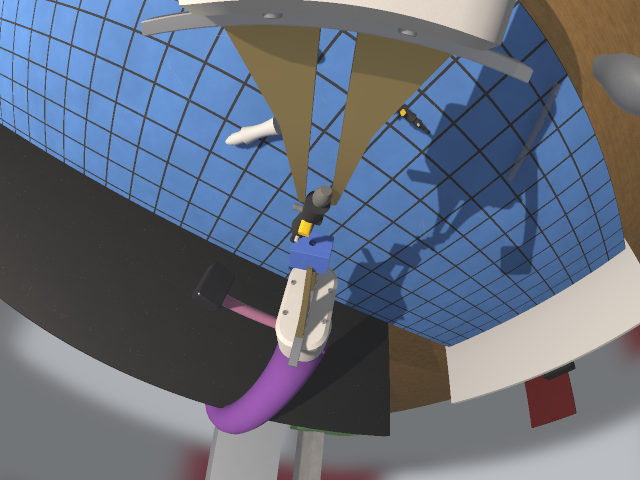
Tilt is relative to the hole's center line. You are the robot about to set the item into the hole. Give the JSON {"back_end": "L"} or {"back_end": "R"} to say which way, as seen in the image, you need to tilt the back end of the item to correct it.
{"back_end": "L"}
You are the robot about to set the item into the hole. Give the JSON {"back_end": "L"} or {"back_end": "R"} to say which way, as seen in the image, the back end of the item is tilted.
{"back_end": "R"}
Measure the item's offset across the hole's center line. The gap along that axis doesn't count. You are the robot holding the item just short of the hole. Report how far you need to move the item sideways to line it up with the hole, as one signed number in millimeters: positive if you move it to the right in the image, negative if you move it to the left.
+12.9 mm
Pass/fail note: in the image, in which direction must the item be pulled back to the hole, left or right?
Right
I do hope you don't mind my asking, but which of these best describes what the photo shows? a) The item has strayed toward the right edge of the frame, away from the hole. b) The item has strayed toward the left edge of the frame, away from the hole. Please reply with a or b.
b
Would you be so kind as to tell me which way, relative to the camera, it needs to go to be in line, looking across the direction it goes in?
Away from the camera
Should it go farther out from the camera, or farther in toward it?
Farther out from the camera, 8.9 mm.
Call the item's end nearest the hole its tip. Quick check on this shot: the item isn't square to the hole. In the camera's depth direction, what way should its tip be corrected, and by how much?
Toward the camera, 17°
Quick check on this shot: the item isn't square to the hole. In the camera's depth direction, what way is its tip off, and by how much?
Away from the camera, 17°
